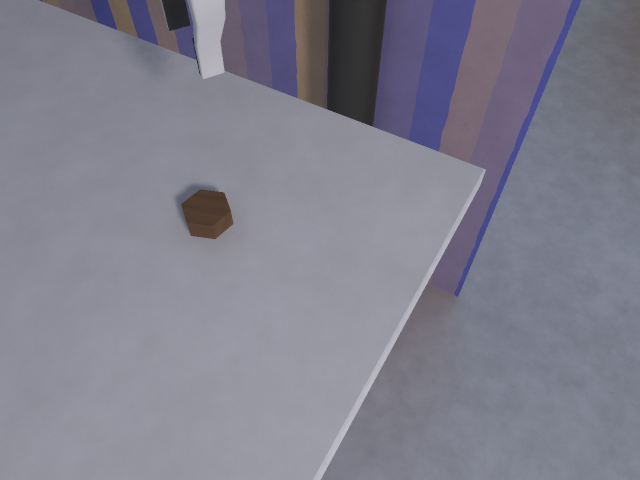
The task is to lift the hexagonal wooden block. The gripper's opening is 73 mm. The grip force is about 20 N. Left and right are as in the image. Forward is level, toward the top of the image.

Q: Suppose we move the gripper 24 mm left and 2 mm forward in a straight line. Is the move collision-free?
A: Yes
